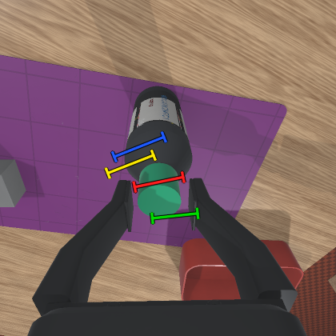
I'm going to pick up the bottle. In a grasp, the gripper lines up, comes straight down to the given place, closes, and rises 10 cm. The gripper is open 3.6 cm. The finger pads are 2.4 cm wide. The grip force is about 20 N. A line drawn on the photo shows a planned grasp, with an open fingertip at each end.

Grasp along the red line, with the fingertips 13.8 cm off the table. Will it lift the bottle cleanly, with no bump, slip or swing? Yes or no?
Yes
